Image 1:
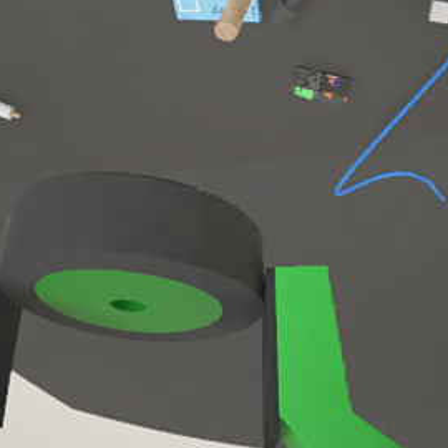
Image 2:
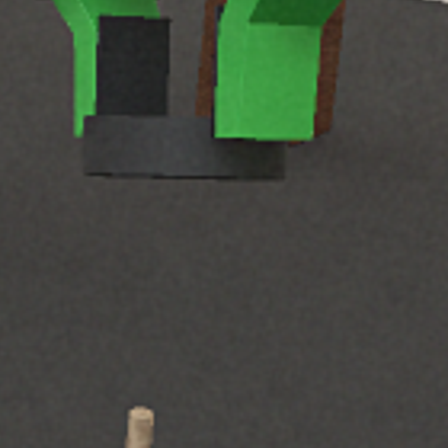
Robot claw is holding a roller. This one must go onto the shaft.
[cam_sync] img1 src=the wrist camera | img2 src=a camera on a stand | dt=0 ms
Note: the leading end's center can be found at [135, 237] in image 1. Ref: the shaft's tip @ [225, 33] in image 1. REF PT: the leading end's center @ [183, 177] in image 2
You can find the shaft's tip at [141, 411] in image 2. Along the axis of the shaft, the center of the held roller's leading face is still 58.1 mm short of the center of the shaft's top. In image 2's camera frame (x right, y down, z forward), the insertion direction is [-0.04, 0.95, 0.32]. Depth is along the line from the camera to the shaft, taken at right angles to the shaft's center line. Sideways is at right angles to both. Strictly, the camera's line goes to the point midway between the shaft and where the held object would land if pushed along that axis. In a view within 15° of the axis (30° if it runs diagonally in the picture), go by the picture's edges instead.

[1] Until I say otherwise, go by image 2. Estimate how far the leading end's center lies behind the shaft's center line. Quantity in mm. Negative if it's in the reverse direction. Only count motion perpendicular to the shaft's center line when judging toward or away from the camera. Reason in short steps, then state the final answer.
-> Image 2: leading end at [183, 177], shaft at [141, 411]
Image 1: leading end at [135, 237], shaft at [225, 33]
Let g be the gap along the axis, d the offset away from image 2's camera, and s the offset to the right in image 2
s ≈ 4.5 mm
In image 2 it looks 54.6 mm out along the axis: 0.93 g + 0.37 d = 54.6
In image 1 it looks 0.9 mm across the axis (right is positive): 0.97 d - 0.25 s = 0.9
Solving: g = 57.9 mm, d = 2.1 mm
Answer: 2.1
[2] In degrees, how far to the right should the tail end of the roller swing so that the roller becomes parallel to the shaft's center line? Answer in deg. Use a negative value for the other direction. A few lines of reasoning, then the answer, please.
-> Leading end at [183, 177]
10 mm back along its center line: [184, 134]
If it were straight, that would be at [187, 136]
The difference has a component of 2.8 px to the left
At about 4.39 px/mm, that's 2.8 / 4.39 = 0.6 mm
Its tail end leans asin(0.6 / 10) = 3° that way, so its leading end points to the right
Answer: 3
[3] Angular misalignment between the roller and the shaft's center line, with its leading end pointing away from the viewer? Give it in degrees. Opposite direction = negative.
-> -15
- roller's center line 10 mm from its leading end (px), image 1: [130, 286]
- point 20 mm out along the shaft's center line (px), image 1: [200, 86]
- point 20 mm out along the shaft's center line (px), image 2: [149, 333]
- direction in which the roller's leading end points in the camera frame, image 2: [-0.02, 1.00, 0.05]
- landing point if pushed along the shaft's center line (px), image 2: [161, 410]
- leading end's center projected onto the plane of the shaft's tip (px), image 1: [222, 47]
